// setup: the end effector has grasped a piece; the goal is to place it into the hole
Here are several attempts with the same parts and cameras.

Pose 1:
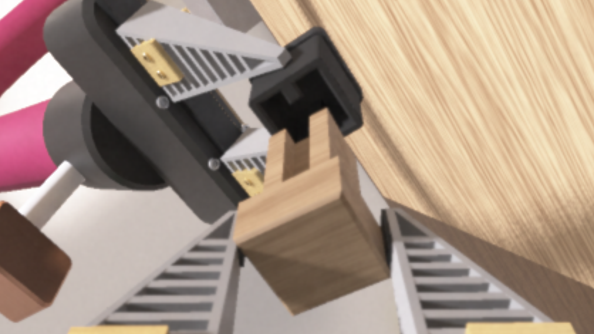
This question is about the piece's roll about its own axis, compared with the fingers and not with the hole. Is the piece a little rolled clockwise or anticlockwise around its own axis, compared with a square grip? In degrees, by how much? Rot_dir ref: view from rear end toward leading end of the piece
Anticlockwise, 28°

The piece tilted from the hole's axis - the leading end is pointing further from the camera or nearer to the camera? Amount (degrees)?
0°

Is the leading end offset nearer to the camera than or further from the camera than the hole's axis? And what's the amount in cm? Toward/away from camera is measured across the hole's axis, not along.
Further, 0.15 cm

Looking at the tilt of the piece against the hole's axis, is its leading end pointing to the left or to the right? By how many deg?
0°

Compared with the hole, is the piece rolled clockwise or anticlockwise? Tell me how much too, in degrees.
Clockwise, 4°

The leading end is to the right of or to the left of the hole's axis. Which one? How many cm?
Right, 0.21 cm
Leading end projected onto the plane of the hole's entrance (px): (312, 118)
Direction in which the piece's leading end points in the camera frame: [0.03, -0.59, 0.81]

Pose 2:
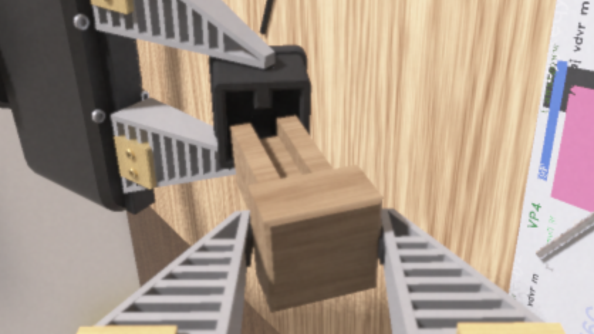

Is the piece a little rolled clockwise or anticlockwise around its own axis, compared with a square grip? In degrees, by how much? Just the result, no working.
0°

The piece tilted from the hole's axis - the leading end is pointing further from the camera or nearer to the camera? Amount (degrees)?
Nearer, 1°

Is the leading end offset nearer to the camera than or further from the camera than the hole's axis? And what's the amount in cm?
Further, 0.49 cm

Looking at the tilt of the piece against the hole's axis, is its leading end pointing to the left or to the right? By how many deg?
Left, 11°

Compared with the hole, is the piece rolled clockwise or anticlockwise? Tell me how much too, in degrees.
Anticlockwise, 3°
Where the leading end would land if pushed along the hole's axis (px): (264, 141)
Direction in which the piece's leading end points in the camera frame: [-0.29, -0.57, 0.77]

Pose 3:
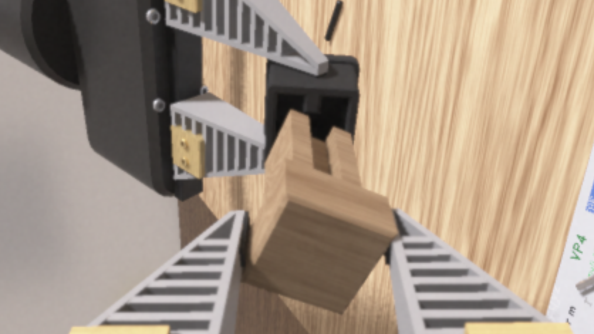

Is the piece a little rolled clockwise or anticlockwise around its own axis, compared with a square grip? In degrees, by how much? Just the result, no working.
Clockwise, 26°

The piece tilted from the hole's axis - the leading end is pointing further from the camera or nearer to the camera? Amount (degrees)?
0°

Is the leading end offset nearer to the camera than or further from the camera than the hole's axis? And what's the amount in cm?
Further, 0.03 cm

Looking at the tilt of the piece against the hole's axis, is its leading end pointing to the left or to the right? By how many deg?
Left, 2°

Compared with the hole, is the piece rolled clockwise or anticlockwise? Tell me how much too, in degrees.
Clockwise, 21°

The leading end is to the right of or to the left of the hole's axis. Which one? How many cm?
Left, 0.10 cm
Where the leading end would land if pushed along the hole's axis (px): (307, 131)
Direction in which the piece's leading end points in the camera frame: [-0.02, -0.59, 0.81]
